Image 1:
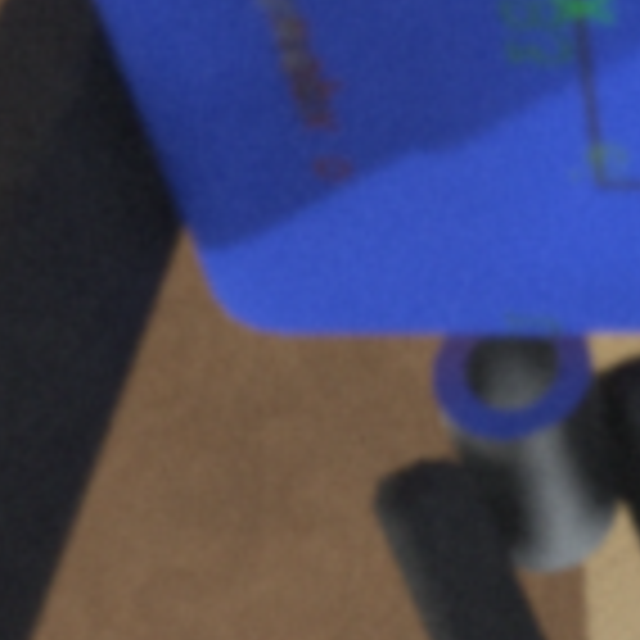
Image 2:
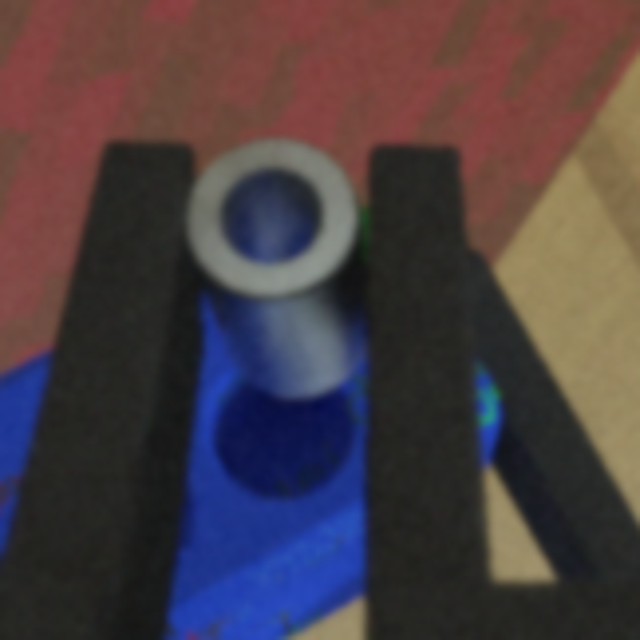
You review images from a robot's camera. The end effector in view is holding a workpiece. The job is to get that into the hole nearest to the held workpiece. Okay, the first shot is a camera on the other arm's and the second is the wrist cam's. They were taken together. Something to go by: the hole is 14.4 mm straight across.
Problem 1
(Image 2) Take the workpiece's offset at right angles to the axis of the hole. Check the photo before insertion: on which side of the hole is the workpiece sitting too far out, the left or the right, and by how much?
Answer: The right, 2.9 mm

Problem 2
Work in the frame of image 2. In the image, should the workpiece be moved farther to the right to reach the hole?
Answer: No

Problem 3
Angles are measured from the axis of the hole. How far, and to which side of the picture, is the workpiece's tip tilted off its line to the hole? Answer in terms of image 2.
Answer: 1.9° to the right

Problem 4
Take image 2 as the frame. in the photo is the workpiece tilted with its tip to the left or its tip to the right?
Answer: right

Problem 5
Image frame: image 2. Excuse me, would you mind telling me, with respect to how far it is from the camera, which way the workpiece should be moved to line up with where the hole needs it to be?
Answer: Nearer the camera
